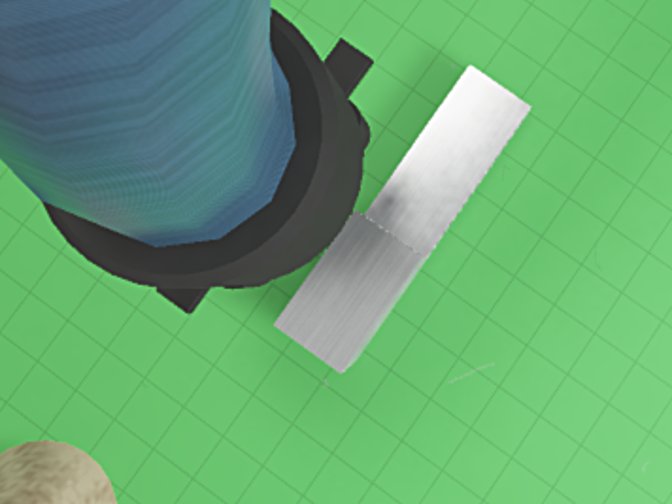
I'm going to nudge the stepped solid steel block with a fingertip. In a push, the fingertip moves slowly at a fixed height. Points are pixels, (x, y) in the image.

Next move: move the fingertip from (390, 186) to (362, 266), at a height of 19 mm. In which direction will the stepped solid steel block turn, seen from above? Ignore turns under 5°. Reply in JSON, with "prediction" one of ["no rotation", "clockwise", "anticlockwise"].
{"prediction": "anticlockwise"}
